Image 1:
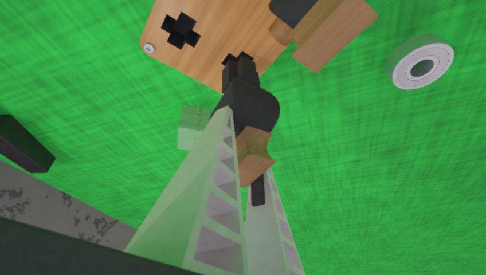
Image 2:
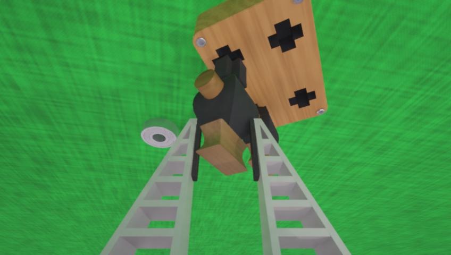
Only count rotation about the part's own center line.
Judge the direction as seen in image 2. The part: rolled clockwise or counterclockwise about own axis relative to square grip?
counterclockwise
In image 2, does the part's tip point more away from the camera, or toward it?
away
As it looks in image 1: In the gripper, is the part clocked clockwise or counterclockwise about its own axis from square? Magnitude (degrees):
counterclockwise, 32°
